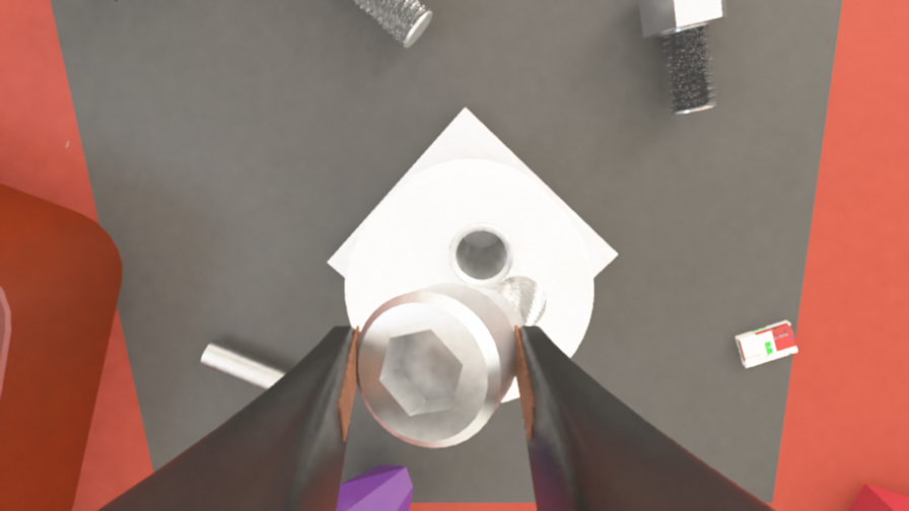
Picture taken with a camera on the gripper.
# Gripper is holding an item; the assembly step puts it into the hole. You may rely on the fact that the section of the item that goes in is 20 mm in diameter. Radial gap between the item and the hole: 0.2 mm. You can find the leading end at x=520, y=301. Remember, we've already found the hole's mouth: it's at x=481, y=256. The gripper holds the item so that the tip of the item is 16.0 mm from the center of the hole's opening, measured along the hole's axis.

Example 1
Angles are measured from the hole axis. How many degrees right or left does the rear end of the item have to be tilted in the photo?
15° right.
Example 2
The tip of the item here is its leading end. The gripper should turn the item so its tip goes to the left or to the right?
So the tip goes to the left.
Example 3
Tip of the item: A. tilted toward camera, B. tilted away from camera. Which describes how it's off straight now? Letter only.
B
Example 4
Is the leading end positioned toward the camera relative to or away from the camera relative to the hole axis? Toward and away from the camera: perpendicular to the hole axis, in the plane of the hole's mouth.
Away
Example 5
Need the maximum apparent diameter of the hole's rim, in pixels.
52 px
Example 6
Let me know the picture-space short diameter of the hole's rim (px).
50 px
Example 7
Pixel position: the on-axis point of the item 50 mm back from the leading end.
x=483, y=327
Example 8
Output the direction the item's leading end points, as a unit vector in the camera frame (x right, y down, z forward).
[0.32, -0.06, 0.94]
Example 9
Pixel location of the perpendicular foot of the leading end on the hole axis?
x=481, y=268
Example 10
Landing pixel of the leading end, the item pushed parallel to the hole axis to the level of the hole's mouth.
x=517, y=287
